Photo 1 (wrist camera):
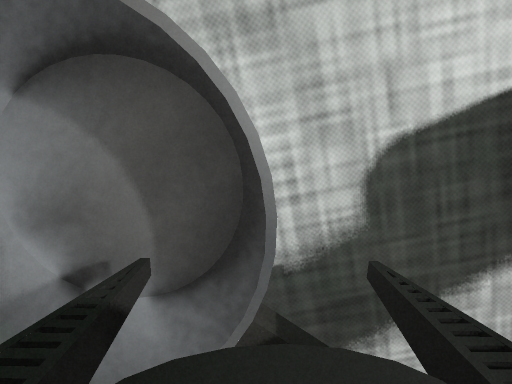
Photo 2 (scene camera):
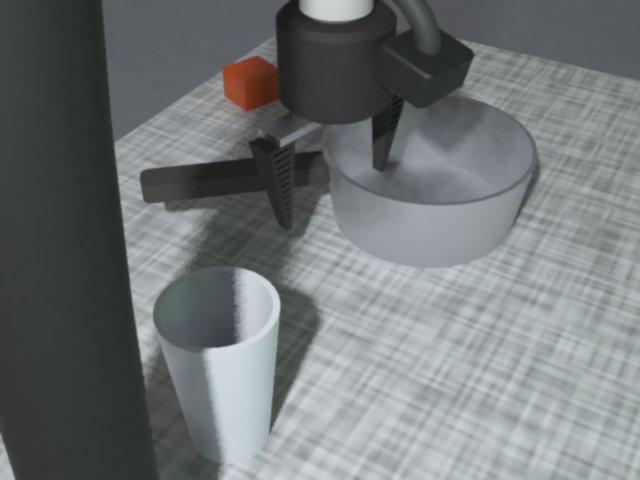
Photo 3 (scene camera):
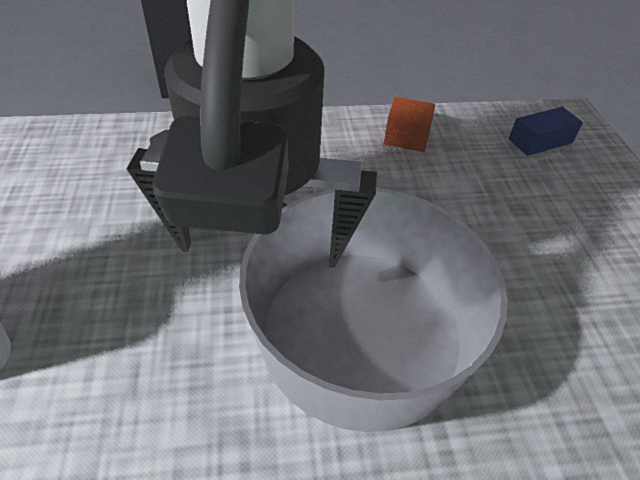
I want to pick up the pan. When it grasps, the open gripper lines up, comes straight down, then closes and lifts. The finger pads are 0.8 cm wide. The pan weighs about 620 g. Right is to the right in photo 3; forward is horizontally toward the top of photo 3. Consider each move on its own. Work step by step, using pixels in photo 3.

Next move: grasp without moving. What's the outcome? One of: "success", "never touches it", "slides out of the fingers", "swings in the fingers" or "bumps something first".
Open fingertips: (189, 247) and (329, 262)
Their height above the table: 3.8 cm
Way in: clear.
The fingers overlap it by 2.2 cm from their tips.
Width at the pads: 1.1 cm
Once gripped, the pads press on it about 15° from head-on.
Weight: about 620 g
Center of mass: (355, 305), 6.4 cm horizontally from the middle of where it's gripped
That's more twist than the pads can resist.
Answer: swings in the fingers

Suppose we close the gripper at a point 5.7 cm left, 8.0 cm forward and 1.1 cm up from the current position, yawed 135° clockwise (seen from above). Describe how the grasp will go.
Open fingertips: (130, 184) and (242, 138)
Their height above the table: 4.9 cm
Way in: clear.
The fingers overlap it by 0.7 cm from their tips.
Width at the pads: 2.3 cm
Once gripped, the pads press on it about 10° from head-on.
Weight: about 620 g
Center of mass: (355, 305), 16.1 cm horizontally from the middle of where it's gripped
That's more twist than the pads can resist.
Answer: It swings in the fingers, since they grip too far from its center of mass.

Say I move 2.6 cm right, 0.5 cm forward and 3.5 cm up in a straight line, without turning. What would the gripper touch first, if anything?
Path of the gripper's tip: (259, 255) to (301, 211)
Height above the table: 3.8 cm to 7.2 cm
Nothing is in the way.
Answer: Nothing
